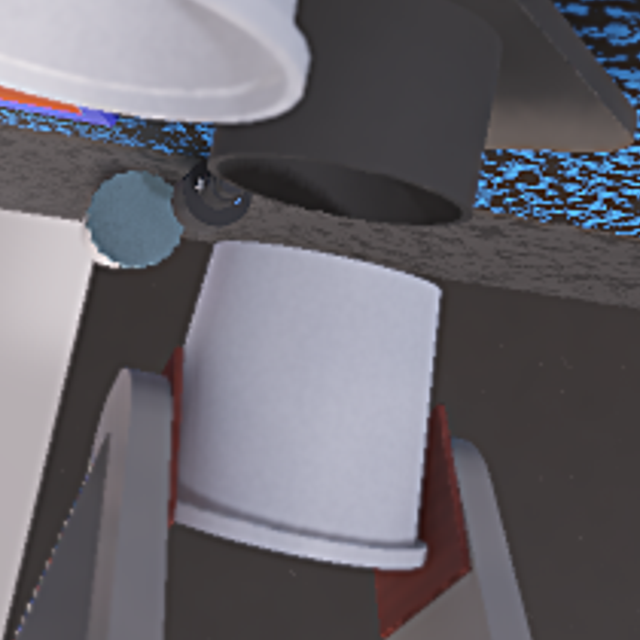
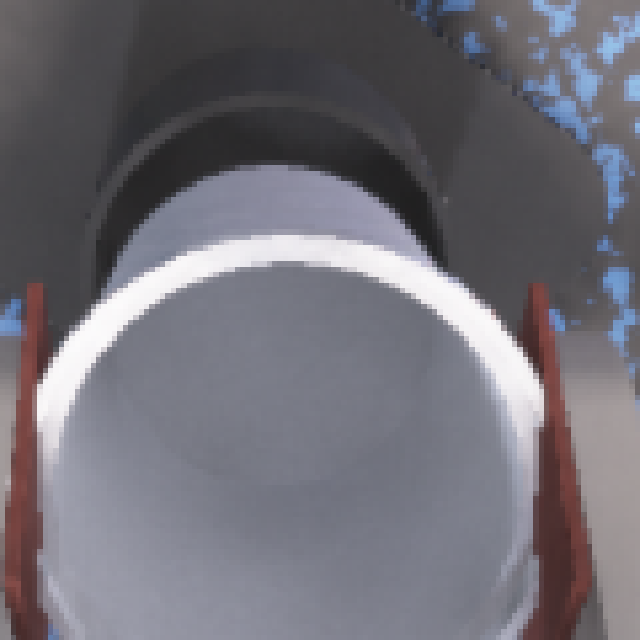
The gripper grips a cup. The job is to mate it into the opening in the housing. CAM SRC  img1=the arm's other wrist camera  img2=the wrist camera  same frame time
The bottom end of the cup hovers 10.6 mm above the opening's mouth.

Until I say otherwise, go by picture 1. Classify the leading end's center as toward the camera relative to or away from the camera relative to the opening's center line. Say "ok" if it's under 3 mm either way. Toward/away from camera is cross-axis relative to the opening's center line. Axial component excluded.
ok

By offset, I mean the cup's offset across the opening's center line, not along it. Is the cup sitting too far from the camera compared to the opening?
No

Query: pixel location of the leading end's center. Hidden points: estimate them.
x=326, y=269

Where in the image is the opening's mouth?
x=337, y=193

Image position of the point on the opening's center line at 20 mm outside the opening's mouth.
x=308, y=338

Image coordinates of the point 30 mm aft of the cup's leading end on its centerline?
x=280, y=497

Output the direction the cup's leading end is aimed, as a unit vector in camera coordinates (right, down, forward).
[0.21, -0.96, 0.16]

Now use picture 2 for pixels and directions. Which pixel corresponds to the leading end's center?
x=272, y=331

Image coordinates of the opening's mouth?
x=270, y=280

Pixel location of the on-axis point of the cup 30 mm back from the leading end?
x=287, y=479

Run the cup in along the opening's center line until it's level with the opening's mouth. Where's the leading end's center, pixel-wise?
x=268, y=292

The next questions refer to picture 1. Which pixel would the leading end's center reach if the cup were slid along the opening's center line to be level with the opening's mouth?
x=341, y=192

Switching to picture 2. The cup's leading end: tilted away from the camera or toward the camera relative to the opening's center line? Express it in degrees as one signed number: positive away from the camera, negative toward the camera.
0
